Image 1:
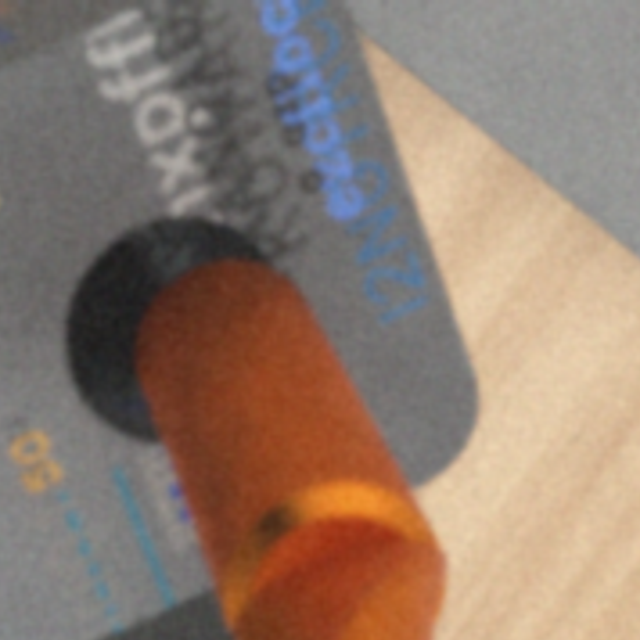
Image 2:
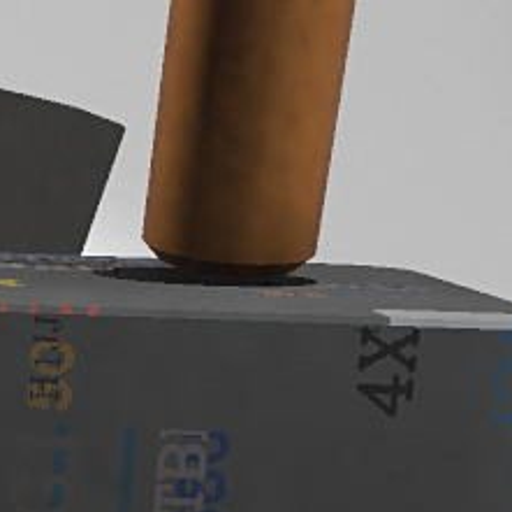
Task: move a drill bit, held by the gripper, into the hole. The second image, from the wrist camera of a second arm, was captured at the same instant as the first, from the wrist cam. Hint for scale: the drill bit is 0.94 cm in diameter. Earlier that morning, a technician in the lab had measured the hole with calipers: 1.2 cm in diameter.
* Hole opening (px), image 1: (176, 331)
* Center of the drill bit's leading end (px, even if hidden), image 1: (224, 343)
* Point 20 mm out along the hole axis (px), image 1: (291, 425)
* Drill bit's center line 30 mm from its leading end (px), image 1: (321, 557)
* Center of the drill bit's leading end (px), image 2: (225, 261)
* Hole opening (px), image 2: (203, 276)
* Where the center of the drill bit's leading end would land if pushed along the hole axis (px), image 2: (224, 274)
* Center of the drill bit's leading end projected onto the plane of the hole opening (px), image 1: (220, 340)

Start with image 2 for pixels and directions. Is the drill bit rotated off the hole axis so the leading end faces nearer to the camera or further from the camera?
Further

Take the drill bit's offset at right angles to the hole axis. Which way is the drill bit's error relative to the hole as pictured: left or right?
Right

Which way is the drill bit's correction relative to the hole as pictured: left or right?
Left

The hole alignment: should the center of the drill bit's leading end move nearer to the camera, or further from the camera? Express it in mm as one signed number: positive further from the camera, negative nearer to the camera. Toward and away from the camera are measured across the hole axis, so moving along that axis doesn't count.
-2.1

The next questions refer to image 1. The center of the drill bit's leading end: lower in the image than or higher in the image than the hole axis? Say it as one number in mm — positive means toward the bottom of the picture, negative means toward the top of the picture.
0.5
